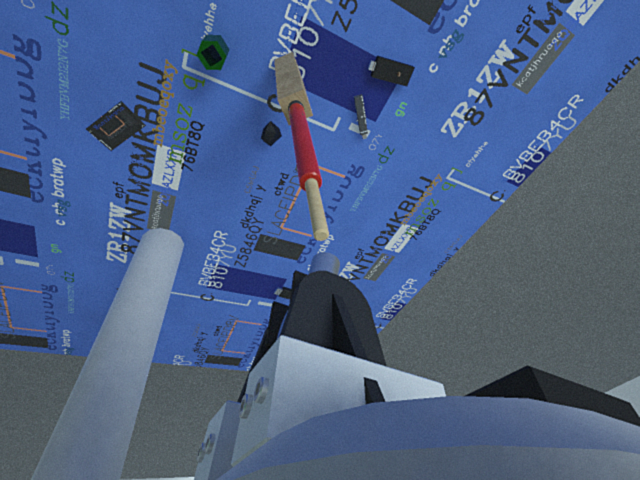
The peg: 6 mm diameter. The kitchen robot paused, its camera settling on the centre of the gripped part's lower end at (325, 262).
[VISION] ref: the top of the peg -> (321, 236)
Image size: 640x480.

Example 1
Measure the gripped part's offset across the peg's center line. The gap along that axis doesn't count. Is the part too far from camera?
Yes

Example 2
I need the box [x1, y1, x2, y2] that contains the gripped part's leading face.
[311, 251, 340, 273]

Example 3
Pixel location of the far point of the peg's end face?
(322, 240)

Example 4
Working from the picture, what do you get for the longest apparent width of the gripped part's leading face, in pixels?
29 px

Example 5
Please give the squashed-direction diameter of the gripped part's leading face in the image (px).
21 px

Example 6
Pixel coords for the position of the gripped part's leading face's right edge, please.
(340, 262)

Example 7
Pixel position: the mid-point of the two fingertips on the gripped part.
(316, 298)

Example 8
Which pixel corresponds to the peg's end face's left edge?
(316, 237)

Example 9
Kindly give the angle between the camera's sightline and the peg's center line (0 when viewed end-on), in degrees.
42 degrees

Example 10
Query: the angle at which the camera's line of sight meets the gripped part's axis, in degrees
42 degrees

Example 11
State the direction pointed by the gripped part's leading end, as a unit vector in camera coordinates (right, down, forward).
[0.16, -0.61, 0.78]

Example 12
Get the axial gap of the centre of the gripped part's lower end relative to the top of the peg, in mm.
10.6 mm

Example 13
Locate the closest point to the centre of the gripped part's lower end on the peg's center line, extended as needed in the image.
(325, 255)

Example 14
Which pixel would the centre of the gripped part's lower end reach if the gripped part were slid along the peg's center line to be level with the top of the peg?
(322, 243)
